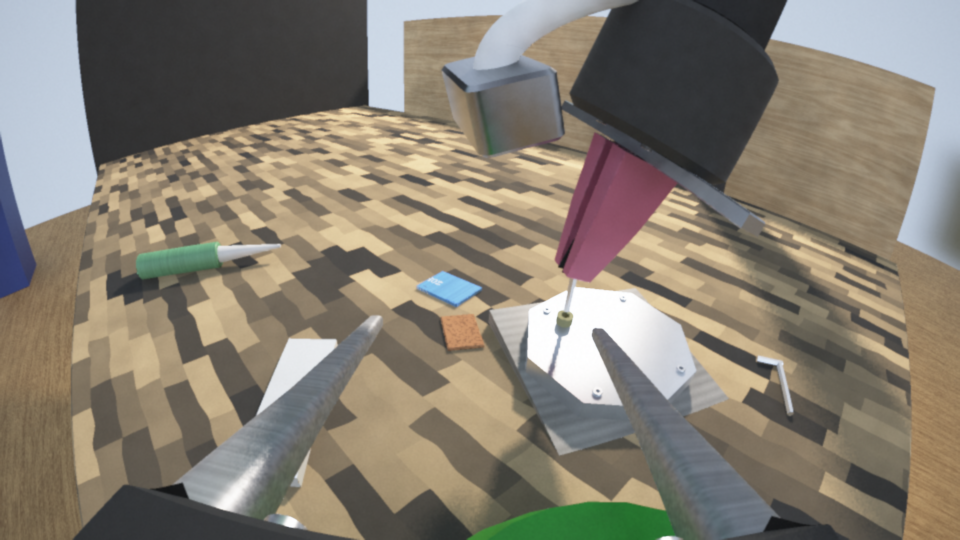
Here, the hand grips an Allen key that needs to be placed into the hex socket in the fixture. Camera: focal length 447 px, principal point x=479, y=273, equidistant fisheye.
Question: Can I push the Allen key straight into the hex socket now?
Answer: Yes. It's lined up and straight, so slide it straight in.
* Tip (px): x=566, y=310
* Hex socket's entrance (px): x=565, y=314
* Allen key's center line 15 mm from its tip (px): x=572, y=285
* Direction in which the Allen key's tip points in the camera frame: [-0.06, 0.82, 0.56]
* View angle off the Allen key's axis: 53 degrees
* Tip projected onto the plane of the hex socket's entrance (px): x=565, y=314
